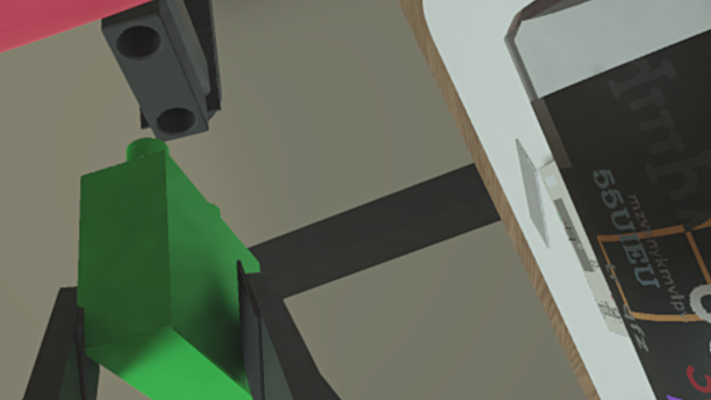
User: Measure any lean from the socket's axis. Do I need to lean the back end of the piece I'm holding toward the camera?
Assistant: Yes.
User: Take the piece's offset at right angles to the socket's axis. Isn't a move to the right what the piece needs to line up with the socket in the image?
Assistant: No
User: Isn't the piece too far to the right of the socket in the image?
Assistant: Yes
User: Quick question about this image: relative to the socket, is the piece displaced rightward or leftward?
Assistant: It's displaced rightward.
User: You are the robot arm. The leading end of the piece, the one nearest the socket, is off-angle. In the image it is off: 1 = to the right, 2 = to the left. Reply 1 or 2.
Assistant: 1
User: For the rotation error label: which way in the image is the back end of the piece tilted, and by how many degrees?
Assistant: Left, 2°
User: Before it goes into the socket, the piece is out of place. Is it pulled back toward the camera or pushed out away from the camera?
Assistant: Pushed out
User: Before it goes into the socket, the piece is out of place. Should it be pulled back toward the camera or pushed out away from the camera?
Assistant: Pulled back
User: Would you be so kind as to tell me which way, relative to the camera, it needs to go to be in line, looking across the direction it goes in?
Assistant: Toward the camera
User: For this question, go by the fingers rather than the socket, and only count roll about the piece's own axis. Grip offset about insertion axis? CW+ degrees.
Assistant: -24°
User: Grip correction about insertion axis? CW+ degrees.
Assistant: +24°
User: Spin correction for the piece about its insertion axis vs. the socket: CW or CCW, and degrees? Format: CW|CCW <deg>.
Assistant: CW 9
